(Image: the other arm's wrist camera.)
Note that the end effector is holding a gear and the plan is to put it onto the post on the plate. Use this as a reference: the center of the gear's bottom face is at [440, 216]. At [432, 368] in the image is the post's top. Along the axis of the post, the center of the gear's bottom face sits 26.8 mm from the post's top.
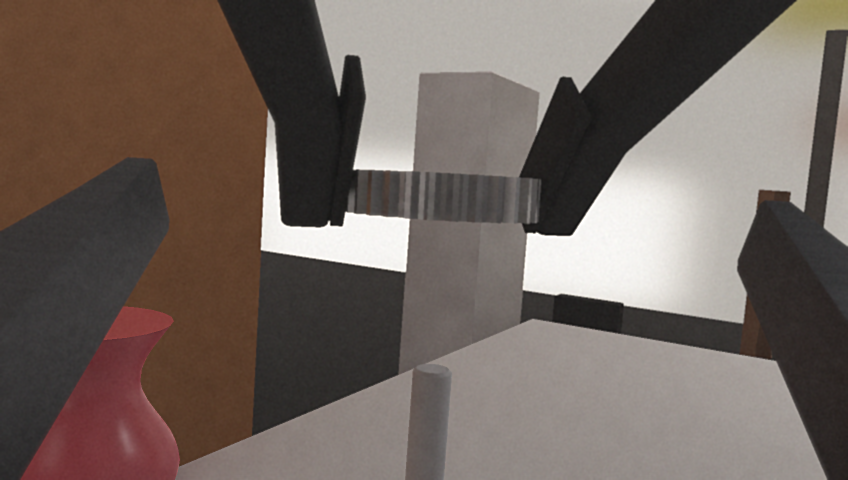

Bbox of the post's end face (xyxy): [416, 363, 448, 373]
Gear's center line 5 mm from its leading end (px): [442, 187]
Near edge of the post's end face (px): [432, 373]
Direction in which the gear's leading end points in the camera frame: [-0.05, 1.00, 0.08]
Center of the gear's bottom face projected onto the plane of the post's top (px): [429, 365]

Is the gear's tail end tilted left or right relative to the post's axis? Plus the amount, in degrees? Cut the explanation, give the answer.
Left, 1°

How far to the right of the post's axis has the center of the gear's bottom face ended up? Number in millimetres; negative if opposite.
-0.5

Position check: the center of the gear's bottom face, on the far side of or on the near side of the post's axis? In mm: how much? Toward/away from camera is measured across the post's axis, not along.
Far side, 1.9 mm

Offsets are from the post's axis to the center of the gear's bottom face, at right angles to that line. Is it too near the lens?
No
